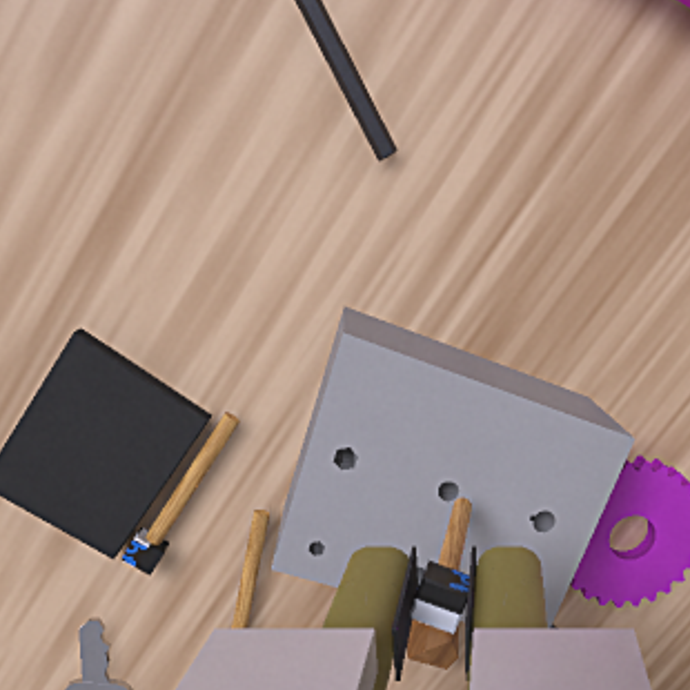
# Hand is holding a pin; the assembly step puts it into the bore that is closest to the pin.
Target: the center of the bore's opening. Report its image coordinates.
(448, 491)
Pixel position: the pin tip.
(462, 506)
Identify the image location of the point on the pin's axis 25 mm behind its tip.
(452, 549)
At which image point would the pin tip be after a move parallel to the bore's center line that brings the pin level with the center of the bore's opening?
(458, 495)
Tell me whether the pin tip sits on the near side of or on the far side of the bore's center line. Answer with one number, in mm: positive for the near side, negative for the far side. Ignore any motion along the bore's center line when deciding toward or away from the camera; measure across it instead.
-1.8
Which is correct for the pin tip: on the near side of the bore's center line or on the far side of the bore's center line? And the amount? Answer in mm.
far side, 1.8 mm
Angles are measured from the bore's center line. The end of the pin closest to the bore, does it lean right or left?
It leans right.
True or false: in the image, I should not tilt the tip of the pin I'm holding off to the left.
False
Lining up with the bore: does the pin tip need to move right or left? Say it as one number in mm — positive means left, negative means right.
2.0
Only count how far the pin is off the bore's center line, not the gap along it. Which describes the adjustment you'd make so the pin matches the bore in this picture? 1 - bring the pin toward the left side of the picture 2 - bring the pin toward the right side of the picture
1
